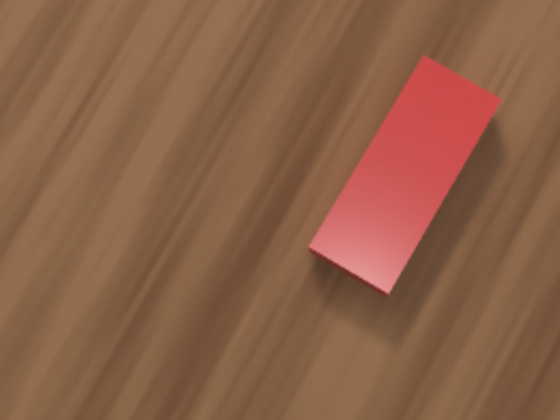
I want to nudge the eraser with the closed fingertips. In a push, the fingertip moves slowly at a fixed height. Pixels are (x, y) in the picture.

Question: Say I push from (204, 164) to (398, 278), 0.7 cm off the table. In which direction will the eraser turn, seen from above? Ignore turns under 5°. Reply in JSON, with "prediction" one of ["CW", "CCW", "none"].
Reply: {"prediction": "CCW"}
